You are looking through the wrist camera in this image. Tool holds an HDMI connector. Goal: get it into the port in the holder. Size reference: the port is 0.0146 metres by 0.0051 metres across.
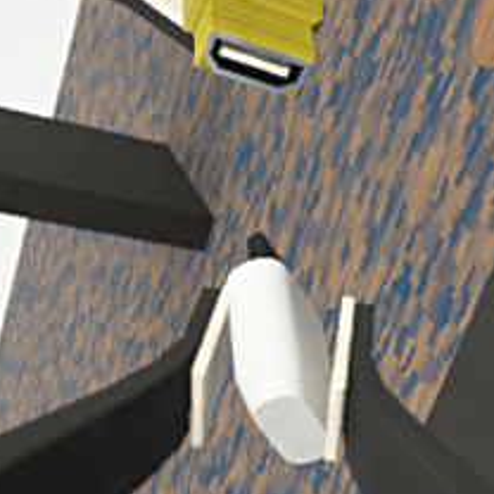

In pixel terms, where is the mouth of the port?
(254,65)

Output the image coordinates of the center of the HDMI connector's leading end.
(269,266)

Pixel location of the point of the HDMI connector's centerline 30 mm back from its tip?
(289,403)

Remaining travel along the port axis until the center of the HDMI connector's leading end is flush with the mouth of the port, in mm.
23.5 mm

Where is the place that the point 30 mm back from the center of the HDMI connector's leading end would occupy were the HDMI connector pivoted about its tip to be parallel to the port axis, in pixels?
(278,419)

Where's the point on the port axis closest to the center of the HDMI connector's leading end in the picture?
(260,164)

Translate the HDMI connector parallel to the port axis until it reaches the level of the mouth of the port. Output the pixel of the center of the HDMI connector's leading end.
(263,168)

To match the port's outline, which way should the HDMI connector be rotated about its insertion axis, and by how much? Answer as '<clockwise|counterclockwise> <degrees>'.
counterclockwise 40.7

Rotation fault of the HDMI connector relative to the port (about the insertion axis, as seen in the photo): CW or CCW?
CW

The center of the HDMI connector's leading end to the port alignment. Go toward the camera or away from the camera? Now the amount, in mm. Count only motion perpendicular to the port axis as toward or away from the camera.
Toward, 20.7 mm

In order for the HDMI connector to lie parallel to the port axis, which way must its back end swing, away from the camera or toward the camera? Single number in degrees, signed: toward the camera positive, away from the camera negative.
-6.3

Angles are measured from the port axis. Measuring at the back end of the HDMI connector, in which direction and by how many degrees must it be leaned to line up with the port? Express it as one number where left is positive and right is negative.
+3.2°

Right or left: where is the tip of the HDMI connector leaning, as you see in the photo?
left
